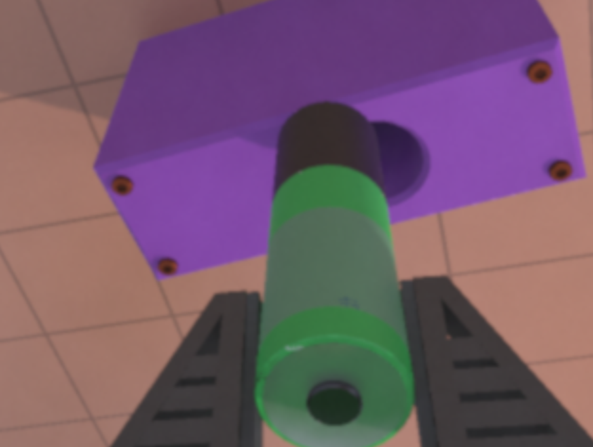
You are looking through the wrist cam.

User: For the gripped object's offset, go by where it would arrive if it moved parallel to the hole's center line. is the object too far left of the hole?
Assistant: yes

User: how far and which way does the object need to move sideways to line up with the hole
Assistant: 10 mm right

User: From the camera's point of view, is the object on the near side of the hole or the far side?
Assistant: The near side.

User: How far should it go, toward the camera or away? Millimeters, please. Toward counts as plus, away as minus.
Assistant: -12 mm

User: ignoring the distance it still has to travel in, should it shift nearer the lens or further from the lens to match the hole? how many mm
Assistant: further from the lens, 12 mm

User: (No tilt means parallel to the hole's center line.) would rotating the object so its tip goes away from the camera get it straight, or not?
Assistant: no

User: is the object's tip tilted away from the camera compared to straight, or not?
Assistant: yes
